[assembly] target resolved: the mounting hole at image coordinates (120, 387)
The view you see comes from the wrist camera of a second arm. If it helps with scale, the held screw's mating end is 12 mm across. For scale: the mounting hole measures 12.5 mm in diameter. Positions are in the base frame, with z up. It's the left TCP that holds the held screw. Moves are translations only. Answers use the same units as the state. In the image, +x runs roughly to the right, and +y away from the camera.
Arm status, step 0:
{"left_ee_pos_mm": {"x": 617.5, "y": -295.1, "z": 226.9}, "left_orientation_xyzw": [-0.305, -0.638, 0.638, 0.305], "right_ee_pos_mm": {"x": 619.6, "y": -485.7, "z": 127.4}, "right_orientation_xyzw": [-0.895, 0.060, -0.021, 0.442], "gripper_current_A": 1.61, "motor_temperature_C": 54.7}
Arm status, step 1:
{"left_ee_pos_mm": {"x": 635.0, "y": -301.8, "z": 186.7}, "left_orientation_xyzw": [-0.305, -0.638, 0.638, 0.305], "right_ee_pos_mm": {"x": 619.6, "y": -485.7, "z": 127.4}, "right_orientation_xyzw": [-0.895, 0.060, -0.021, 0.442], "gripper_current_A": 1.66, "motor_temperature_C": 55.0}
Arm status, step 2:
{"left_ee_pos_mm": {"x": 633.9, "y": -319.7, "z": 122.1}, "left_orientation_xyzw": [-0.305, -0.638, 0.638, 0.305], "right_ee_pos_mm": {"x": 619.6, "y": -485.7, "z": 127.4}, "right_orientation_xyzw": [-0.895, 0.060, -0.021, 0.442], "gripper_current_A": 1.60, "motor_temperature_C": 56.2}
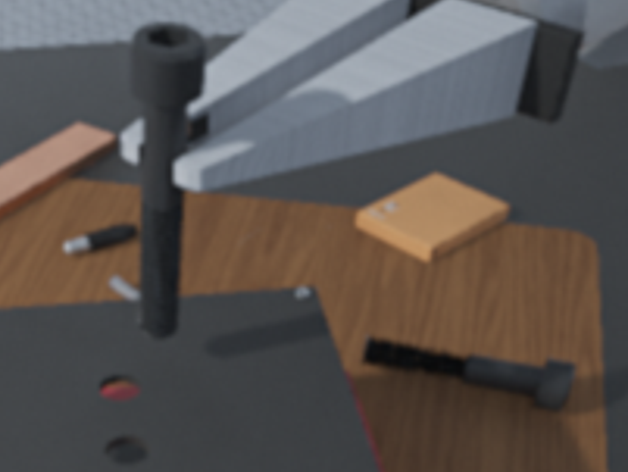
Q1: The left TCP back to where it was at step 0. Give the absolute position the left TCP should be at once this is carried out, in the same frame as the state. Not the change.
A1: {"x": 617.5, "y": -295.1, "z": 226.9}
